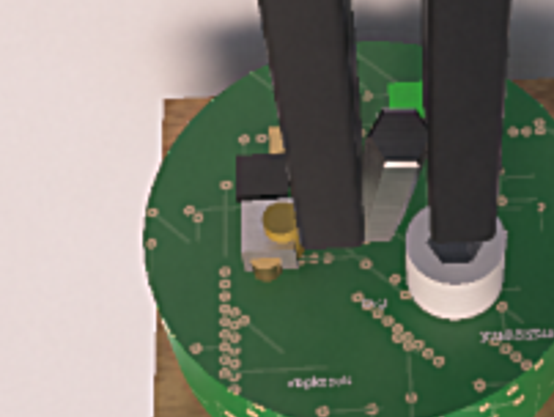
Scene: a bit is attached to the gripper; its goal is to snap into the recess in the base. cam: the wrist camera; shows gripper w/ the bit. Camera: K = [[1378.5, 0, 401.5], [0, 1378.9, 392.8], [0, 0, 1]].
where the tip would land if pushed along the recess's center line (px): (376, 233)
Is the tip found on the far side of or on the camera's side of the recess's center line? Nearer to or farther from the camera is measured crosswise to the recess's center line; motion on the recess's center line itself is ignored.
far side
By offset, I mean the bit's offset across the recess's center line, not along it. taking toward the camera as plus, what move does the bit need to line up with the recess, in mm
+2 mm
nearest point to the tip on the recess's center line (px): (456, 226)
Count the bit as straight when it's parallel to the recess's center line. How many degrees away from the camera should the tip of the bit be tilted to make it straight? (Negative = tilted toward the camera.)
-21°
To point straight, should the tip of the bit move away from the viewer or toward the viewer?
toward
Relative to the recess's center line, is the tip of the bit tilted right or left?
left
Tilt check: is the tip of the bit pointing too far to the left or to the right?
left
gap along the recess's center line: 0.004 m
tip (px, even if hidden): (375, 218)
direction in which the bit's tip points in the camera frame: [-0.08, 0.08, 0.99]
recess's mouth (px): (455, 241)
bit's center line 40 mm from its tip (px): (397, 147)
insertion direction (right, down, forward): [0.02, 0.43, 0.90]
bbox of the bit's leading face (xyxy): [353, 198, 397, 238]
